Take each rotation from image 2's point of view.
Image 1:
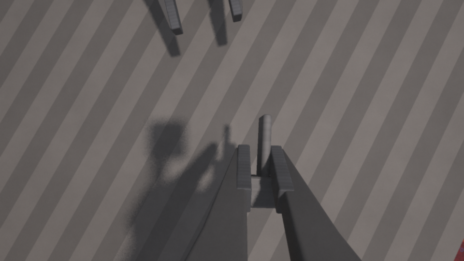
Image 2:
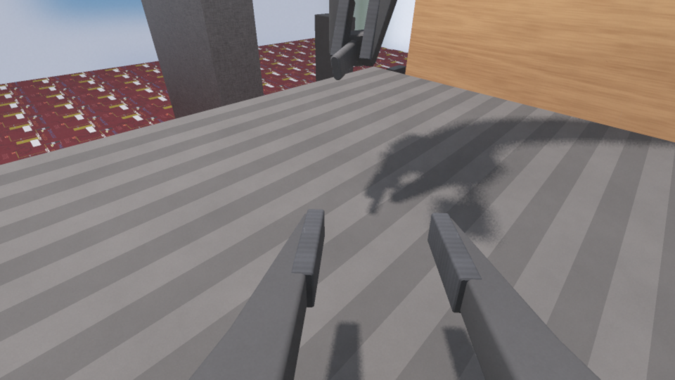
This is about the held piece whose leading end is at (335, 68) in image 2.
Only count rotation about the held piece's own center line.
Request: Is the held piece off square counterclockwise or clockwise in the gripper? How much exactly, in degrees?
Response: Counterclockwise, 10°
